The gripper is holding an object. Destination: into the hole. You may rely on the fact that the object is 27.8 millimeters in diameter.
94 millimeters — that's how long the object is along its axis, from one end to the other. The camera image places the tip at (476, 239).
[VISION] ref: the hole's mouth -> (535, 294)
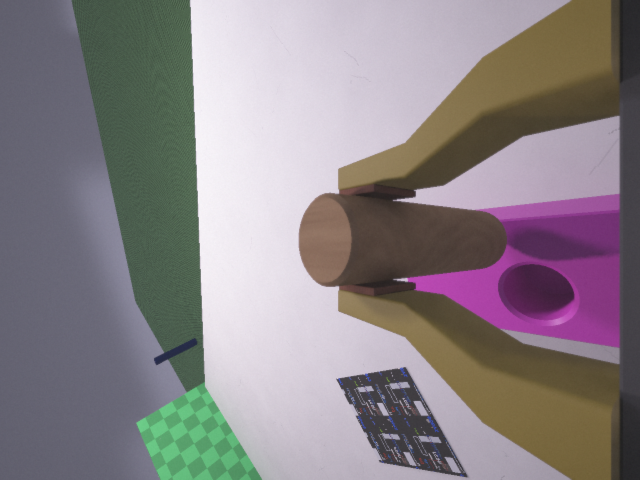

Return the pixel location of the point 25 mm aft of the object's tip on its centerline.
(448, 239)
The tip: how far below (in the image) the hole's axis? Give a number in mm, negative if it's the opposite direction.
-23.9
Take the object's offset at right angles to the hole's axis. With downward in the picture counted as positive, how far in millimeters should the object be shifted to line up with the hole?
+23.9 mm
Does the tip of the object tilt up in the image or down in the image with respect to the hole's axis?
down
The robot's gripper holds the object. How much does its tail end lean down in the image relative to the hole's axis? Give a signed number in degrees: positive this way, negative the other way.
-14
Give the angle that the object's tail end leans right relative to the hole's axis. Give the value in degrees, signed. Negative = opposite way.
-8
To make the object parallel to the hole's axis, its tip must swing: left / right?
left
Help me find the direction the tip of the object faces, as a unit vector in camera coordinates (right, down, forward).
[0.79, 0.00, 0.61]
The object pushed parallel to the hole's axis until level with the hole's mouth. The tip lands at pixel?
(487, 232)
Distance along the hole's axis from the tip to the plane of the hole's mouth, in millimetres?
13.4 mm
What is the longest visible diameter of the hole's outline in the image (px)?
74
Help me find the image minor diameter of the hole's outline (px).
54
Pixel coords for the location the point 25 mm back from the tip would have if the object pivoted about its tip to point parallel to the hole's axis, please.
(453, 256)
